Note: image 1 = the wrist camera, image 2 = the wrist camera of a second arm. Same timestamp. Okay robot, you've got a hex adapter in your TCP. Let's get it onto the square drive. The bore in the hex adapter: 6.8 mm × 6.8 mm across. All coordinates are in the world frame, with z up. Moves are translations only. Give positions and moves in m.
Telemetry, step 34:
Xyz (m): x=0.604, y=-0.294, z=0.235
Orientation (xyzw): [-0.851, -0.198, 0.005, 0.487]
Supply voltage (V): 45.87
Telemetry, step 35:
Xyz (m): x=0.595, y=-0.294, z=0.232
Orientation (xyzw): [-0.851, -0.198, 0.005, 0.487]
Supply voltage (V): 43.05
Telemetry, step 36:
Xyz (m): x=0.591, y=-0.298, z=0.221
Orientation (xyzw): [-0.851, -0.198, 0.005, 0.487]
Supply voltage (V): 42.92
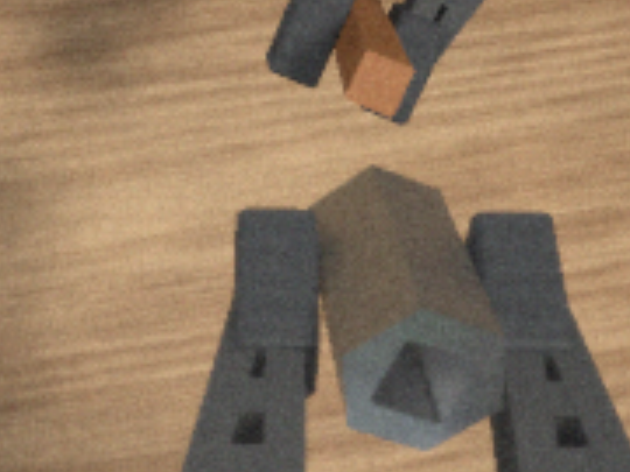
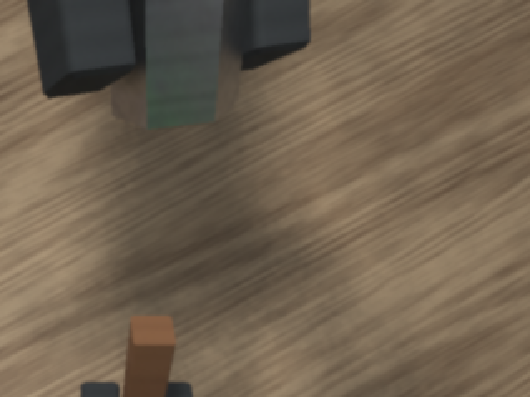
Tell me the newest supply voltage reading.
42.92 V
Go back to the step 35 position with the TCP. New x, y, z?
x=0.595, y=-0.294, z=0.232
